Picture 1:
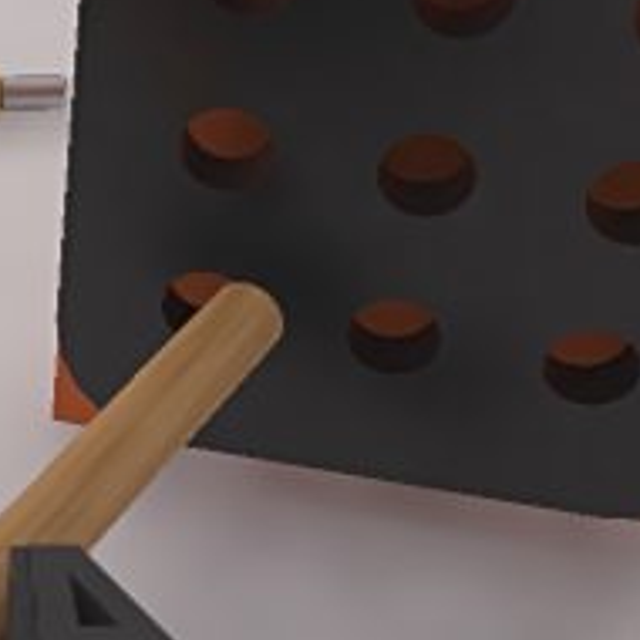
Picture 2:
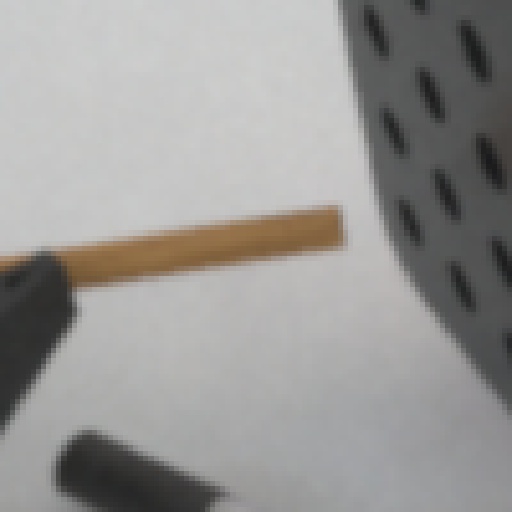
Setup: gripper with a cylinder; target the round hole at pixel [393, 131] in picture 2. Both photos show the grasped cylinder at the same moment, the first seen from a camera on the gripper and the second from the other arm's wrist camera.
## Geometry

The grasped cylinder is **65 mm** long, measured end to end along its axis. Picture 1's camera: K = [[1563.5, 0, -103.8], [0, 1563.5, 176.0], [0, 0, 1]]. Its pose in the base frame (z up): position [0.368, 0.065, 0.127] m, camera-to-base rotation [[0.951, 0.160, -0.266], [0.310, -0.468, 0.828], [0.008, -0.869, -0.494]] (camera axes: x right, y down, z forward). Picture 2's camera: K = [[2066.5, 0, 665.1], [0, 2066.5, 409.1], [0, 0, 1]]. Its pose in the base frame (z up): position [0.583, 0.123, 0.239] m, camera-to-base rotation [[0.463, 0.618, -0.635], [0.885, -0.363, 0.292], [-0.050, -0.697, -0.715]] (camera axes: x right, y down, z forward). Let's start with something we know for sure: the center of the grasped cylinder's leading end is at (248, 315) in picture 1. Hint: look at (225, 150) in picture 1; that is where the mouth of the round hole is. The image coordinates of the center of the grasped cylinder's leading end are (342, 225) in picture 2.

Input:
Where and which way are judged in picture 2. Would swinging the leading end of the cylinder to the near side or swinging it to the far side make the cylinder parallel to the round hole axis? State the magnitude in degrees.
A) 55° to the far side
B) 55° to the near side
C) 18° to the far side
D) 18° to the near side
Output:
C

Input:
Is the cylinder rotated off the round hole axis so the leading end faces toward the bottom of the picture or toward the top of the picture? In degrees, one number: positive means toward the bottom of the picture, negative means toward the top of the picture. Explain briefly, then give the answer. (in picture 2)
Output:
Leading end at (342, 225)
30 mm back along its center line: (127, 259)
If it were straight, that would be at (140, 307)
The difference has a component of 48.5 px toward the top of the picture
At about 7.38 px/mm, that's 48.5 / 7.38 = 6.6 mm
Its tail end leans asin(6.6 / 30) = 13° that way, so its leading end points toward the bottom of the picture
=> +13

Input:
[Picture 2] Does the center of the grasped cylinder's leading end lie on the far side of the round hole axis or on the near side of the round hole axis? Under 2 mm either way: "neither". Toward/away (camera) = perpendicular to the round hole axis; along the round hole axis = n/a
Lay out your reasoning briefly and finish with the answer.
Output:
Picture 2: leading end at (342, 225), round hole at (393, 131)
Picture 1: leading end at (248, 315), round hole at (225, 150)
Let g be the gap along the axis, d the offset away from picture 2's camera, and s the offset downward in picture 2
s ≈ 9.5 mm
In picture 2 it looks 11.6 mm out along the axis: 0.97 g + 0.26 d = 11.6
In picture 1 it looks 4.1 mm across the axis (right is positive): -0.74 d + 0.67 s = 4.1
Solving: g = 11.1 mm, d = 3.1 mm
=> Far side

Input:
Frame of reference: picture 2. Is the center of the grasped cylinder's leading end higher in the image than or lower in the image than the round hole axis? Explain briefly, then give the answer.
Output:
Leading end at (342, 225), round hole at (393, 131)
Gap along the axis ≈ 11.3 mm
Pushed straight in, it lands at (414, 196)
Its miss has a component of 68.5 px toward the bottom of the picture
Scale that way ≈ 7.2 px/mm
Offset = 68.5 / 7.2 = 9.5 mm
=> Lower

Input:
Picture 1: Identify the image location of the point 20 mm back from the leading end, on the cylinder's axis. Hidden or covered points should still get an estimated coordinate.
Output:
(129, 442)

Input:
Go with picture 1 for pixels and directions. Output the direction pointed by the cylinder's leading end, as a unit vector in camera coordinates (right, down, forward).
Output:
[0.60, -0.41, 0.69]

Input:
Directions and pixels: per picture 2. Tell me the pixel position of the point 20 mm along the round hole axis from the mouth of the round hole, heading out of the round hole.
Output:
(261, 182)

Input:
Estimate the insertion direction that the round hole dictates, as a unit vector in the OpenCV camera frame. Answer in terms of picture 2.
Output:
[0.86, -0.40, 0.33]

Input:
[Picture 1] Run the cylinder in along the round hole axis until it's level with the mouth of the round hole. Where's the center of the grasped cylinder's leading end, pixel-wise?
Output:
(256, 246)

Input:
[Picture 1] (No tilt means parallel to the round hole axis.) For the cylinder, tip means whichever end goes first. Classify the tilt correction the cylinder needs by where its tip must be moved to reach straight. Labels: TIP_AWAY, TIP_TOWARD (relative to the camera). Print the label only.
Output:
TIP_AWAY

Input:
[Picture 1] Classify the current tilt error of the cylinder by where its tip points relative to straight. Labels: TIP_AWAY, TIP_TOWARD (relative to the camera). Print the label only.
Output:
TIP_TOWARD
